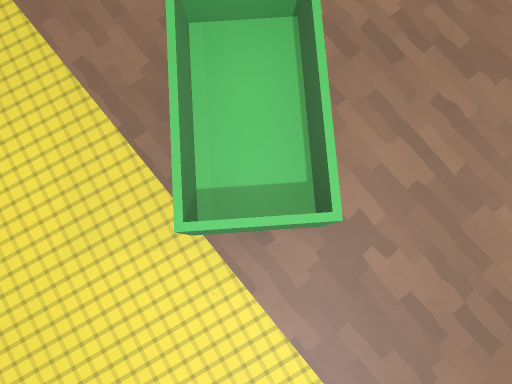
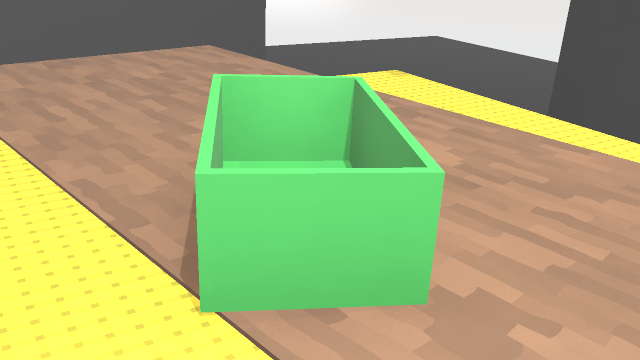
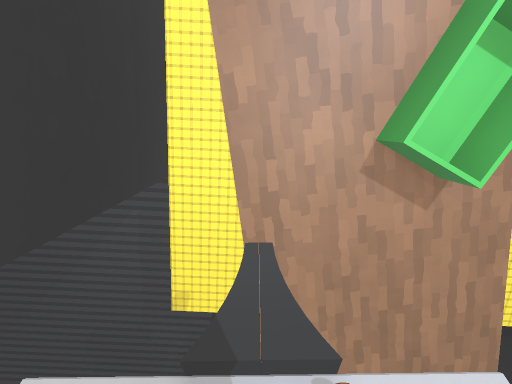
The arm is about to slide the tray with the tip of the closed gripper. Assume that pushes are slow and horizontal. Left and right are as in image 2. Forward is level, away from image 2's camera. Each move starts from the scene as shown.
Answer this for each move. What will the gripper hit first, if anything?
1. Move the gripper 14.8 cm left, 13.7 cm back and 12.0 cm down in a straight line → The tray
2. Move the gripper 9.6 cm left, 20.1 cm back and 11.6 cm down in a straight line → Nothing
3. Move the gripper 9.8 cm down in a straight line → Nothing
